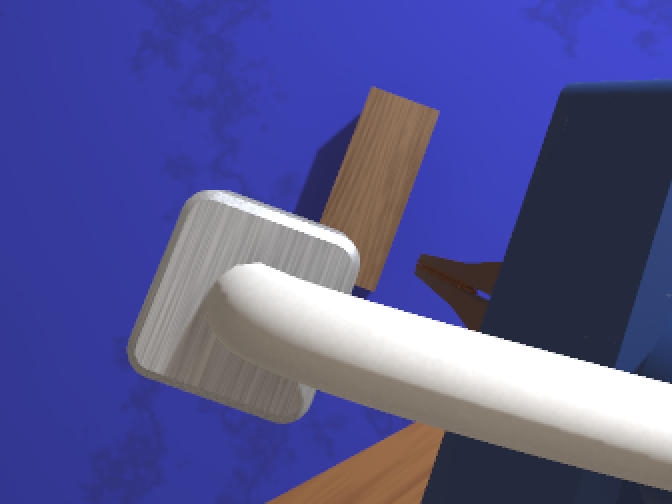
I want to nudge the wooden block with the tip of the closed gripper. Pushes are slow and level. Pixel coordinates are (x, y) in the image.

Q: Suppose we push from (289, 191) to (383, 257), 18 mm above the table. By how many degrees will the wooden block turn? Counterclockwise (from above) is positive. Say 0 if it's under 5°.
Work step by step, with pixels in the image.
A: In the image, it goes mostly right.
The center of mass is at (374, 188).
The push's line passes below the center of mass.
Pushing right, below the center of mass, turns it counterclockwise.
Answer: 49
